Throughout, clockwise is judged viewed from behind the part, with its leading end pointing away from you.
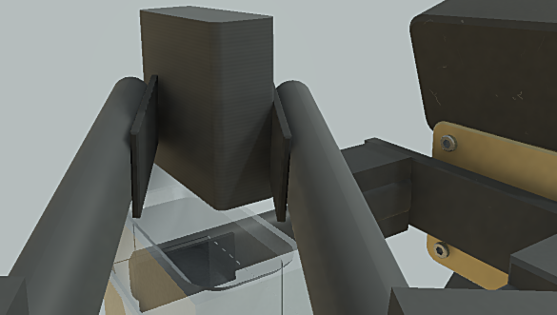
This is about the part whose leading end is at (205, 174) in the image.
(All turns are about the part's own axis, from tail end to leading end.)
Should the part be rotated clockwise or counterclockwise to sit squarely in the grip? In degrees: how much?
Clockwise, 29.4°
